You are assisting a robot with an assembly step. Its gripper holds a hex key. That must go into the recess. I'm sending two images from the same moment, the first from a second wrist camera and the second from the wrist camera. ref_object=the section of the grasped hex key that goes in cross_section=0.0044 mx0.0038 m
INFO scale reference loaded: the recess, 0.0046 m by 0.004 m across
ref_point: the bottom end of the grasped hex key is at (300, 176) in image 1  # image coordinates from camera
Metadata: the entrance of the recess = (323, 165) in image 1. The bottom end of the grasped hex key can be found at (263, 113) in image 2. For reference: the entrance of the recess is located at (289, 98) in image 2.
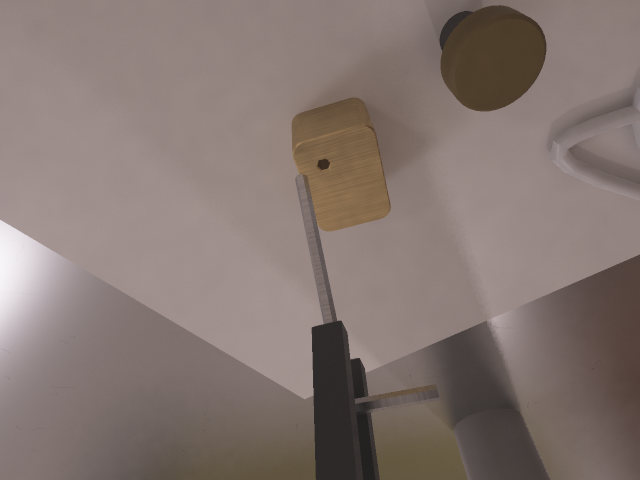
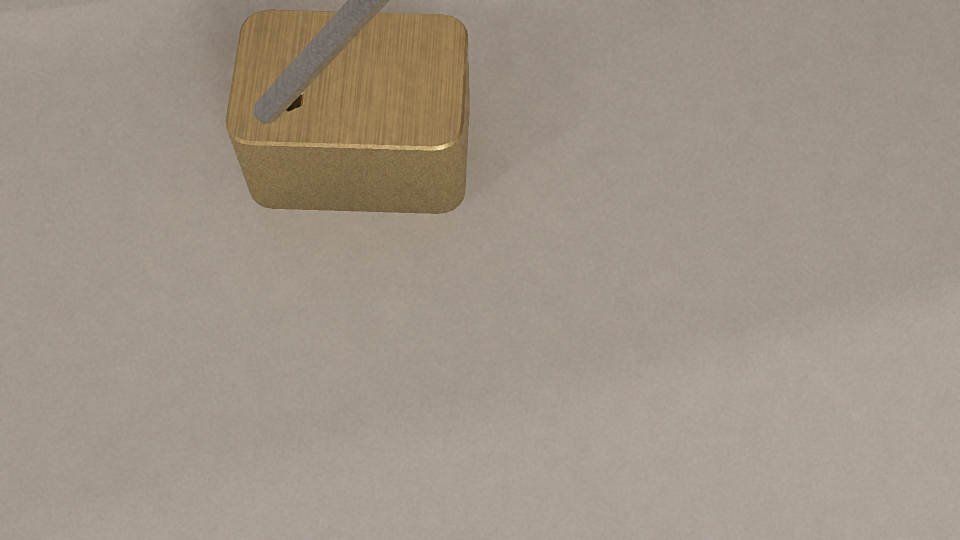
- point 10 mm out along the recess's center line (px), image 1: (326, 180)
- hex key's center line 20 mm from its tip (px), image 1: (312, 232)
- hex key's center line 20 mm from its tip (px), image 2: (317, 56)
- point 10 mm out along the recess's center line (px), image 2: (280, 64)
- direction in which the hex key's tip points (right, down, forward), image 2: [-0.55, 0.34, 0.76]
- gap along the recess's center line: 7.0 mm
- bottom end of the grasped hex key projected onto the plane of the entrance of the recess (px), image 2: (270, 136)
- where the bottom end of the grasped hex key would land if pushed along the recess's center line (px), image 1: (300, 165)
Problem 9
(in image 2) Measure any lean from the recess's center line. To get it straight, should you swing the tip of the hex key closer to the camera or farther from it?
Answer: closer
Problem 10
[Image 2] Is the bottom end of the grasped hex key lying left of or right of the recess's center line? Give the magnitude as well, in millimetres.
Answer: 4.9 mm left
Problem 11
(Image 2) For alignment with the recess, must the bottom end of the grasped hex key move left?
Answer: no
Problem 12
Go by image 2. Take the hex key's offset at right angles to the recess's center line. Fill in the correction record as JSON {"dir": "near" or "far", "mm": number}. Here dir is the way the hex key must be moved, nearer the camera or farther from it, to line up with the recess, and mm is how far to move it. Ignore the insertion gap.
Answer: {"dir": "far", "mm": 6.7}
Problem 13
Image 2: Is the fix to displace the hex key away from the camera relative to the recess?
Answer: Yes
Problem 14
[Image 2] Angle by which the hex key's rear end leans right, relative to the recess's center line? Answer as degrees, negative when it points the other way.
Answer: 31
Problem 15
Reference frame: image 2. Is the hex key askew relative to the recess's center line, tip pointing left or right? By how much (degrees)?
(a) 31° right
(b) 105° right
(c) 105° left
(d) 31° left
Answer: d
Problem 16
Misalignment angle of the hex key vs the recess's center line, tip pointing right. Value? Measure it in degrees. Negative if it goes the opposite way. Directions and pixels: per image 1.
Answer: -6
